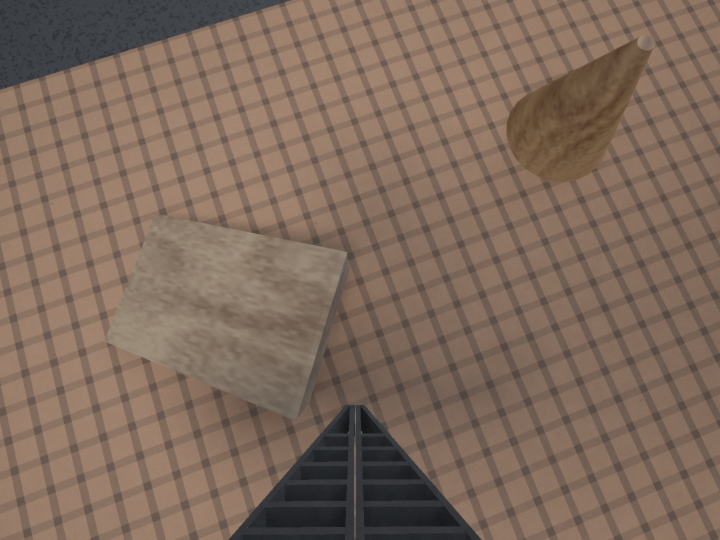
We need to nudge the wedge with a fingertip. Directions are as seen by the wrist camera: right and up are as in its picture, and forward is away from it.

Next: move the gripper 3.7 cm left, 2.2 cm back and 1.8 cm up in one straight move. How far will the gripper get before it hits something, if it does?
About 1.6 cm

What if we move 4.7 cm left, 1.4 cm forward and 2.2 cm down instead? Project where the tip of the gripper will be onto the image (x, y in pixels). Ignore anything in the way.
(234, 459)

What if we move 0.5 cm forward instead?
(355, 411)
